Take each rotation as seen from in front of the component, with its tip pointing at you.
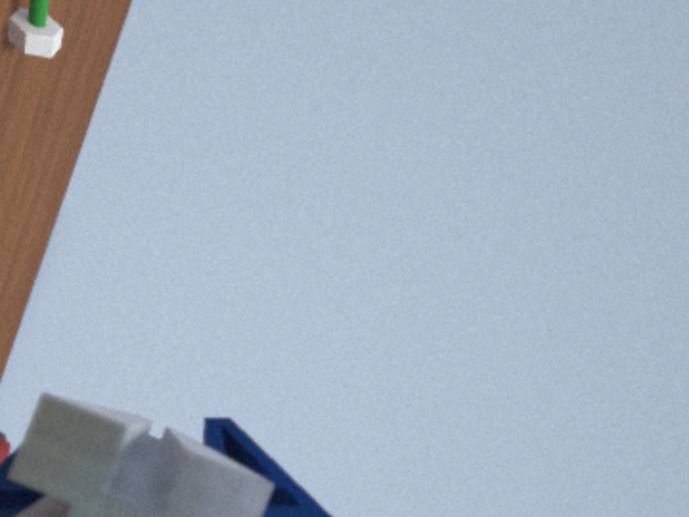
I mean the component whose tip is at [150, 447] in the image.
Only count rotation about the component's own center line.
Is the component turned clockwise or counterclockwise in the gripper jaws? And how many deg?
Counterclockwise, 22 degrees
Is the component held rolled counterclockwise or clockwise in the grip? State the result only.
Counterclockwise
